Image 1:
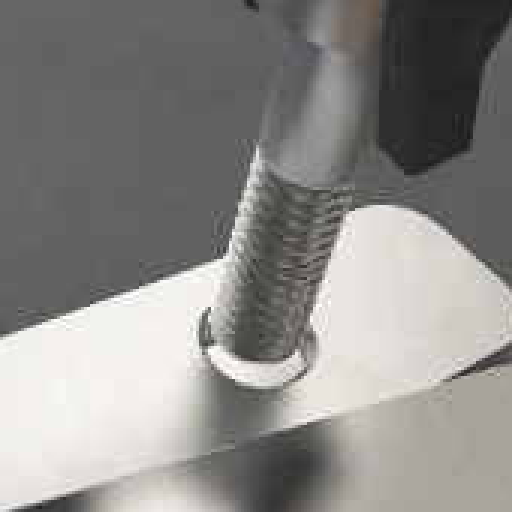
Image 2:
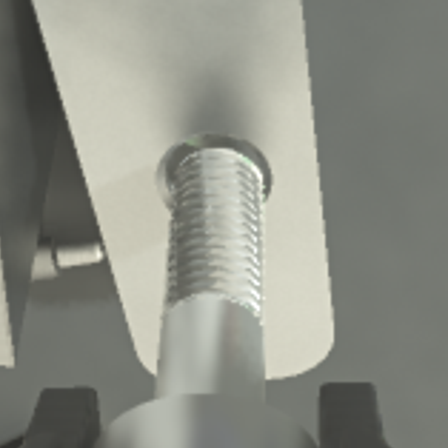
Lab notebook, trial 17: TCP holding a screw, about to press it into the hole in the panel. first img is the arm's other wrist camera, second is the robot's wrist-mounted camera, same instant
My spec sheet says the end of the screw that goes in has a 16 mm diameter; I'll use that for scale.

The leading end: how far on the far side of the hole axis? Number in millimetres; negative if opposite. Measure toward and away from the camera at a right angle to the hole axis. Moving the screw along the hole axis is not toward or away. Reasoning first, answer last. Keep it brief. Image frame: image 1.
Image 1: leading end at [255, 330], hole at [258, 338]
Image 2: leading end at [218, 183], hole at [214, 181]
Let g be the gap along the axis, d the offset away from image 1's camera, and s the offset to the right in image 1
s ≈ -0.9 mm
In image 1 it looks 1.1 mm out along the axis: 0.7 g + 0.71 d = 1.1
In image 2 it looks 0.8 mm across the axis (right is positive): 0.76 d - 0.64 s = 0.8
Solving: g = 1.3 mm, d = 0.3 mm
=> 0.3
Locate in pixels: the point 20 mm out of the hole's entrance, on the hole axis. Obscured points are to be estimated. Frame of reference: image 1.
[285, 247]
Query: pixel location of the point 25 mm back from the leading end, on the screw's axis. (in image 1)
[290, 216]
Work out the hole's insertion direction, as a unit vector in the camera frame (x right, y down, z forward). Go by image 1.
[-0.24, 0.82, 0.51]
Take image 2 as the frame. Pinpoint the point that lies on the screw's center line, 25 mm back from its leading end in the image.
[214, 278]
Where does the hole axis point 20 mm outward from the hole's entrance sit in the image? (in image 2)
[214, 255]
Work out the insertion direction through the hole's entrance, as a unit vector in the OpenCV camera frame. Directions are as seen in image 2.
[-0.05, -0.71, 0.70]
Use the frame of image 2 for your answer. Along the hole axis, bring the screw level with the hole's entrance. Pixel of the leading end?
[218, 178]
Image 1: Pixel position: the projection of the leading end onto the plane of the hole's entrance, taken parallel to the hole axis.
[253, 335]
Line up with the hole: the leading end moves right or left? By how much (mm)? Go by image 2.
left, 0.8 mm
